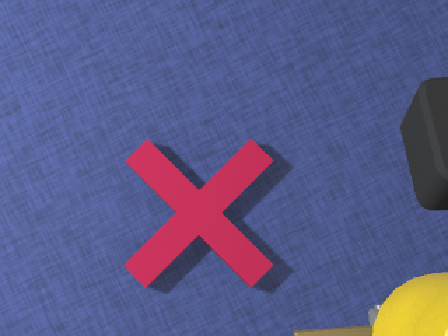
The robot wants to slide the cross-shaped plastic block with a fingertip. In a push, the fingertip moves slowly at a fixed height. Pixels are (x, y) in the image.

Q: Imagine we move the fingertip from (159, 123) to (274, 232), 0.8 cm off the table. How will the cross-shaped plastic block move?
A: It slides, and turns clockwise by about 50° (seen from above).
